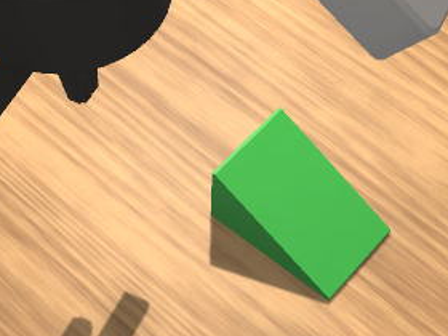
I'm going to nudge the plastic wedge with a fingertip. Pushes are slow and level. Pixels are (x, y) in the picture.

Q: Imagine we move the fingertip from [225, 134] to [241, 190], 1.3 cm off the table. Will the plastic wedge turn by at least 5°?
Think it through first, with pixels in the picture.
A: In the picture, it goes mostly down.
The center of mass is at [285, 197].
The push's line passes left of the center of mass.
Pushing down, left of the center of mass, turns it counterclockwise.
Answer: Yes
